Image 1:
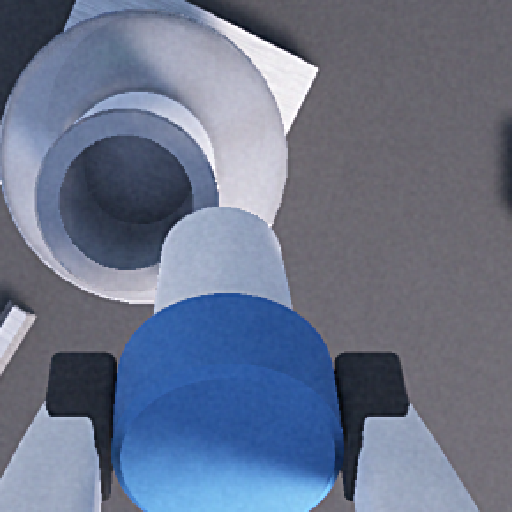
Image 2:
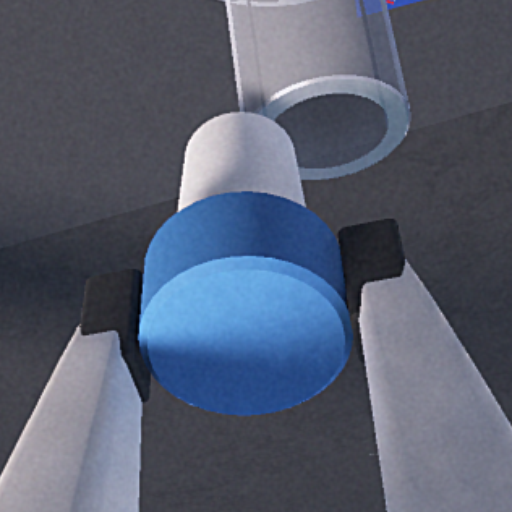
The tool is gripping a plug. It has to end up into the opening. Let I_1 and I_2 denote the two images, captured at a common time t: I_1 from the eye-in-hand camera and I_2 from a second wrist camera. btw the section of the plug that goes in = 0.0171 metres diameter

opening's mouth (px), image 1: (126, 203)
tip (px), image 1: (221, 258)
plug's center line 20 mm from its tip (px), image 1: (224, 354)
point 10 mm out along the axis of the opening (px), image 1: (121, 215)
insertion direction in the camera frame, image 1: [0.00, -0.31, 0.95]
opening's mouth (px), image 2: (327, 132)
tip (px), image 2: (240, 160)
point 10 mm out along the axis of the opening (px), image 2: (337, 190)
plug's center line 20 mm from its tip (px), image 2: (242, 248)
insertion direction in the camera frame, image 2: [-0.09, -0.87, 0.48]
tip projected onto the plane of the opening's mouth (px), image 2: (235, 125)
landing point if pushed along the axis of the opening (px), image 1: (220, 250)
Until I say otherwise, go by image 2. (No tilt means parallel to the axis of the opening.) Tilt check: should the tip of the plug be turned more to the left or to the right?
left
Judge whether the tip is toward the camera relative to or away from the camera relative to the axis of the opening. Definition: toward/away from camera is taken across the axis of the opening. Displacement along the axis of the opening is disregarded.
toward
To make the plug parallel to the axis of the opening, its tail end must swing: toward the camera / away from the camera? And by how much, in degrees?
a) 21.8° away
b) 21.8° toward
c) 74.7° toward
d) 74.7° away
a
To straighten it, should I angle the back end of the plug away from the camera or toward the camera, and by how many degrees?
Away from the camera, 21.8 degrees
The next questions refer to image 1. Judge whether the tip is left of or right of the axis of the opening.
right
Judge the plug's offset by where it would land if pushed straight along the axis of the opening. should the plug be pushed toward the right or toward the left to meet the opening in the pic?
toward the left
